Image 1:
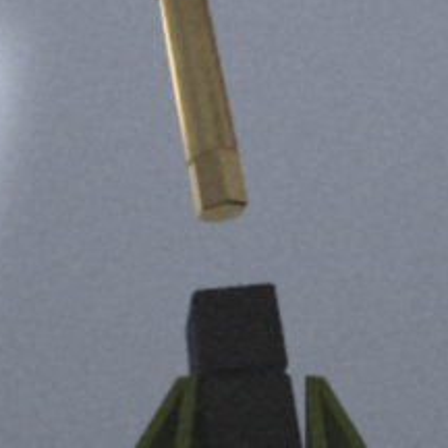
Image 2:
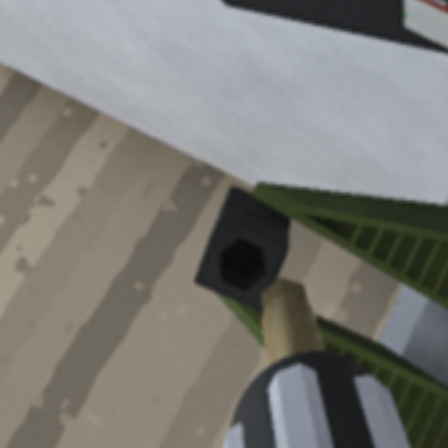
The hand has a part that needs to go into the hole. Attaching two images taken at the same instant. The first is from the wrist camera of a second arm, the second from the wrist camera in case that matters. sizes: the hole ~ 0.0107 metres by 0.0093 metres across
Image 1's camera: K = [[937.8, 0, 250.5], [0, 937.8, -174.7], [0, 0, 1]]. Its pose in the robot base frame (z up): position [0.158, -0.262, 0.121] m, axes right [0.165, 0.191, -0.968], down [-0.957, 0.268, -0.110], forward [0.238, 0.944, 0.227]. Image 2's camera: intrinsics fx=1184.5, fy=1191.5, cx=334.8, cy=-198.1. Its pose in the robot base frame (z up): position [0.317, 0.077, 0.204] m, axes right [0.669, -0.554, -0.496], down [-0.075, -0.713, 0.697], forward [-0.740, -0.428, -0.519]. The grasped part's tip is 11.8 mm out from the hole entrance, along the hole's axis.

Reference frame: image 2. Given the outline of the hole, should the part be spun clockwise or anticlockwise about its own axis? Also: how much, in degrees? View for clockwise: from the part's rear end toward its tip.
3 deg clockwise

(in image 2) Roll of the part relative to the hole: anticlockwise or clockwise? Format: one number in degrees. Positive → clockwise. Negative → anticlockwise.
-3

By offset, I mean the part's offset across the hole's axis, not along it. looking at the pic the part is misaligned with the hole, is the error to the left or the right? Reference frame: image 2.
to the right

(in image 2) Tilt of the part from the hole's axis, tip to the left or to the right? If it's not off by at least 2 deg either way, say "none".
Left

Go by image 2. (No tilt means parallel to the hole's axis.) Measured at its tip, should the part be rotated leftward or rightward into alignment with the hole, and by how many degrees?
Rightward, 5°

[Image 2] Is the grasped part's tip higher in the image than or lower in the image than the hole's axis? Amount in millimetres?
4 mm lower

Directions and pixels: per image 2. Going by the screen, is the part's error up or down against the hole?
The error is down on the screen.

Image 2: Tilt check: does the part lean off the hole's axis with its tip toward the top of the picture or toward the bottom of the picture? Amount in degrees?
6 deg up

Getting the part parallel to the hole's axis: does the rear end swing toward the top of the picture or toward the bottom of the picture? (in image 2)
Up

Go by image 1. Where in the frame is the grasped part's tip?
[223, 213]

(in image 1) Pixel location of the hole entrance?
[229, 306]

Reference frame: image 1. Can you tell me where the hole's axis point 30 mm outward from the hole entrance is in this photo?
[208, 152]

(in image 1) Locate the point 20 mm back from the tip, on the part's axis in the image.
[204, 110]

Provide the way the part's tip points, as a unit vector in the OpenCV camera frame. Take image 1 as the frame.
[0.20, 0.72, -0.66]

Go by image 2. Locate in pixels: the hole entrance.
[241, 264]

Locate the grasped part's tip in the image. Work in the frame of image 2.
[284, 300]

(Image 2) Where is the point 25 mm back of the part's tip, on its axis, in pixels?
[295, 354]

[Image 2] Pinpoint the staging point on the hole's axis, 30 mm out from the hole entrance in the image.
[234, 302]

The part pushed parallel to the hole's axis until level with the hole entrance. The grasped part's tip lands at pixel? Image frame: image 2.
[285, 286]

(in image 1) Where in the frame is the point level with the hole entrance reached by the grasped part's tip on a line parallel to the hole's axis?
[232, 279]
